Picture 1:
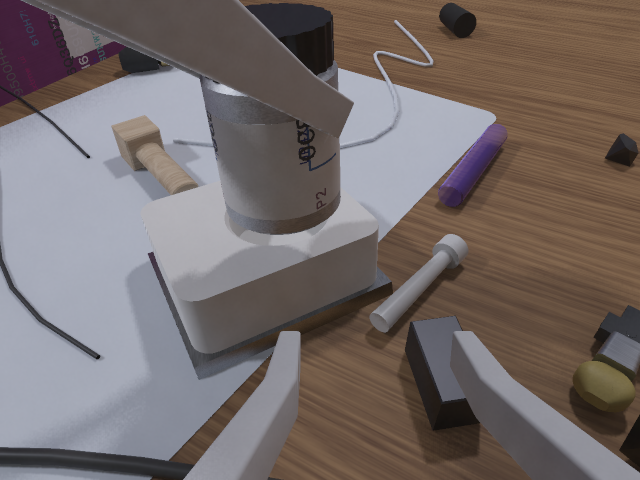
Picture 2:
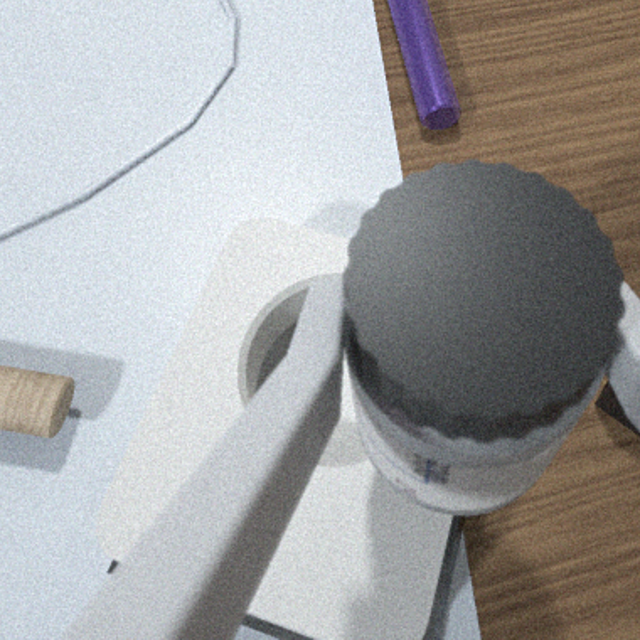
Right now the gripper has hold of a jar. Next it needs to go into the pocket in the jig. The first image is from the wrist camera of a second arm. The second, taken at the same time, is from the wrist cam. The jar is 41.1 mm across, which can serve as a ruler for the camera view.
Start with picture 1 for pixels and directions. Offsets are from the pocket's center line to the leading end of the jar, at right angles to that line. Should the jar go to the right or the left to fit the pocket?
It should go to the left.
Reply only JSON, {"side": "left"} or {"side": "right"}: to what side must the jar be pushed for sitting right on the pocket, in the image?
{"side": "left"}
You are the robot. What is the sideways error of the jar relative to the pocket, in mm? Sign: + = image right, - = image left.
+2 mm
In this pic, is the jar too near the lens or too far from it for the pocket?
Too near
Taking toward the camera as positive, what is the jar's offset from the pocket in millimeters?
33 mm
